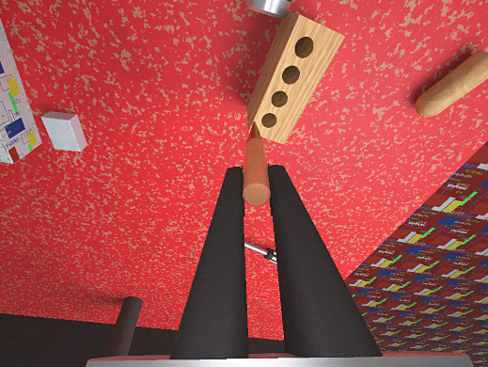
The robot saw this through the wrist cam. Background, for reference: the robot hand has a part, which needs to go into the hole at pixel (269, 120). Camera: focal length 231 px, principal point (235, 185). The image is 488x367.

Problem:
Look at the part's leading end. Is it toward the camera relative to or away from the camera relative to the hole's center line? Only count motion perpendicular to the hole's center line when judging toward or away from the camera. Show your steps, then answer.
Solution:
Tip at (254, 122), hole at (269, 120)
Gap along the axis ≈ 6.5 mm
Pushed straight in, it lands at (253, 119)
Its miss has a component of 4.6 px toward the camera
Scale that way ≈ 1.16 px/mm
Offset = 4.6 / 1.16 = 4.0 mm
Answer: Toward
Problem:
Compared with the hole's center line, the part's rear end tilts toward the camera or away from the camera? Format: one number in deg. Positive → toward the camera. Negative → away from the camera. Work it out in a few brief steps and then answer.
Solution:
If it were straight, the part would be seen about 25° from end-on
It's seen about 16° from end-on
Its rear end leans 25 - 16 = 9° toward the camera, so its tip points away from the camera
Answer: 9
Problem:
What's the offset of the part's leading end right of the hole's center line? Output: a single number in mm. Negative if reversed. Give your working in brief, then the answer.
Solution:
Tip at (254, 122), hole at (269, 120)
Gap along the axis ≈ 6.5 mm
Pushed straight in, it lands at (253, 119)
Its miss has a component of 14.8 px left
Scale that way ≈ 1.25 px/mm
Offset = 14.8 / 1.25 = 11.8 mm
Answer: -11.8
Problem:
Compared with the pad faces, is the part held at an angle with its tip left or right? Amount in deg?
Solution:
Right, 3°
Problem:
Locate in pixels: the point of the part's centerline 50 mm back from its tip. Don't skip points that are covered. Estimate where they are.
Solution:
(255, 146)
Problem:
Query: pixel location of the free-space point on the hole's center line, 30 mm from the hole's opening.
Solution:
(273, 138)
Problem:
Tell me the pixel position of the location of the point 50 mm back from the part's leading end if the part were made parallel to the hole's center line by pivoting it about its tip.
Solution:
(258, 156)
